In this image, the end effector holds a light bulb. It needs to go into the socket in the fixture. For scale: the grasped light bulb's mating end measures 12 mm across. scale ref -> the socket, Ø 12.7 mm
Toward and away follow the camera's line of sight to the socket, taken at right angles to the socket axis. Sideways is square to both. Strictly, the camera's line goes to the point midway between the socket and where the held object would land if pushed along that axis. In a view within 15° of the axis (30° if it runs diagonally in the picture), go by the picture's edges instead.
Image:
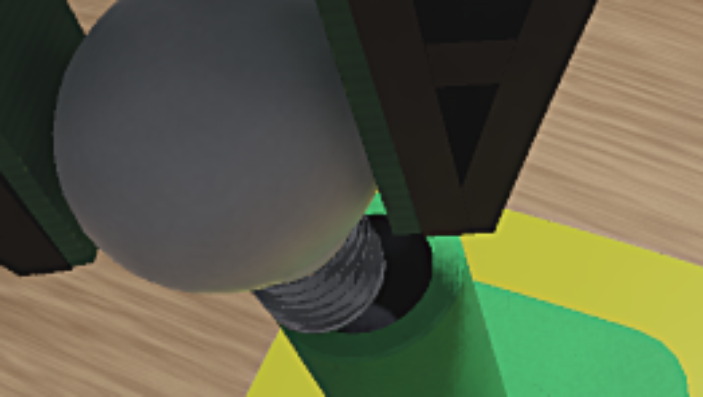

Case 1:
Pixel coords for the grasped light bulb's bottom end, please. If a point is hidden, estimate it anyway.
(323,275)
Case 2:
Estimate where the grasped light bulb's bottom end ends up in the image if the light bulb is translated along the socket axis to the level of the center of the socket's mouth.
(326,280)
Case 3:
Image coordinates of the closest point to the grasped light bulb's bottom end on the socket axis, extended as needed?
(362,267)
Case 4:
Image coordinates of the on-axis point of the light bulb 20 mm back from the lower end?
(252,168)
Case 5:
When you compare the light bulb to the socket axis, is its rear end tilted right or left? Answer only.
Left
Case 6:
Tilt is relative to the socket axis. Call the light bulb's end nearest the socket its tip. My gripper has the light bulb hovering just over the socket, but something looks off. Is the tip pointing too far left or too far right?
Too far right.
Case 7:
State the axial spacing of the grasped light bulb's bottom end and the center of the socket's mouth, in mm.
0.8 mm
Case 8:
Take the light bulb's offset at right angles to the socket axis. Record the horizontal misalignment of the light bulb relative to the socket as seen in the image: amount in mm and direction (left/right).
3.4 mm left
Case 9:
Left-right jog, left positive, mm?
-3.4 mm
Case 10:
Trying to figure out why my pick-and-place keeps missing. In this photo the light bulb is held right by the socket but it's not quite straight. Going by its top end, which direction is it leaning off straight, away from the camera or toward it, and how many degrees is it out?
Toward the camera, 6°
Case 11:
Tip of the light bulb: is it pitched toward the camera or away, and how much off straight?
Away, 6°
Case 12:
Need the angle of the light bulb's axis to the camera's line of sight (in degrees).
29 deg
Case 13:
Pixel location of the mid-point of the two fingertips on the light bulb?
(255,177)
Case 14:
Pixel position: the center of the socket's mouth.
(364,271)
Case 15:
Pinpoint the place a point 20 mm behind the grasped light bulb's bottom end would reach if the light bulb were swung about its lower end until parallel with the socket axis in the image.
(254,142)
